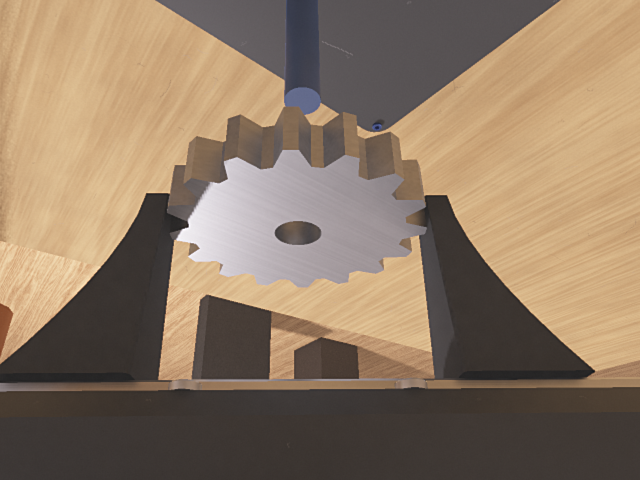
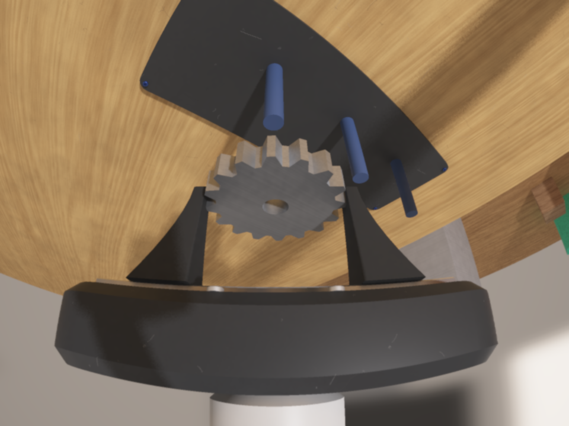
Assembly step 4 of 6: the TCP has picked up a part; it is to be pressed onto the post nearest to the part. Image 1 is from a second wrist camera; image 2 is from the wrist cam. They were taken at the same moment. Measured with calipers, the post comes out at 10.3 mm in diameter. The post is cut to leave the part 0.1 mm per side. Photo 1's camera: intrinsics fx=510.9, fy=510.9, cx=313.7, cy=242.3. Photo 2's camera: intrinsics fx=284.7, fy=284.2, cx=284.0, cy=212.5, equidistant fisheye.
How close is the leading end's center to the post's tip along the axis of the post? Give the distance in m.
0.036 m

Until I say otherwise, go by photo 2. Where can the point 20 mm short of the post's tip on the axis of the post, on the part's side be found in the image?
(273, 150)

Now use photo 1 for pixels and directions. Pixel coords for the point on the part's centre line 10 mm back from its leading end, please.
(298, 231)

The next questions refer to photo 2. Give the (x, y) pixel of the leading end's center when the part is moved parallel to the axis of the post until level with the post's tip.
(275, 130)

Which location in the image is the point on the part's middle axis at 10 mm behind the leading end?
(275, 206)

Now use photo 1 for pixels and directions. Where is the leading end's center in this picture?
(298, 195)

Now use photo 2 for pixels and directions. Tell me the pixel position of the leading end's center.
(275, 187)

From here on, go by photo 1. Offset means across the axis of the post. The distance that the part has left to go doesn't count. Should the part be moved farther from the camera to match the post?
Yes

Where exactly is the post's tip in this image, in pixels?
(302, 101)

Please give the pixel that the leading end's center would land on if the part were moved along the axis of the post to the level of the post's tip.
(298, 86)

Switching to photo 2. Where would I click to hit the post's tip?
(273, 122)

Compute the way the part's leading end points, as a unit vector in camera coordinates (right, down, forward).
[-0.02, -0.83, 0.55]

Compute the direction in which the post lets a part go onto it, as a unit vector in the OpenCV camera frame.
[-0.02, -0.84, 0.54]

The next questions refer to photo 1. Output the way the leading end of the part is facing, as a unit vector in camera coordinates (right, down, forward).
[-0.01, -0.87, 0.50]

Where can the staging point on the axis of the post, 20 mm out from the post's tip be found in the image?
(302, 156)

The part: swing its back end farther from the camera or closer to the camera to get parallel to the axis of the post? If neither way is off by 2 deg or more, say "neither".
neither

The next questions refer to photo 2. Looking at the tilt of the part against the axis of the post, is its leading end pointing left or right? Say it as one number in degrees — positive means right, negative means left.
0
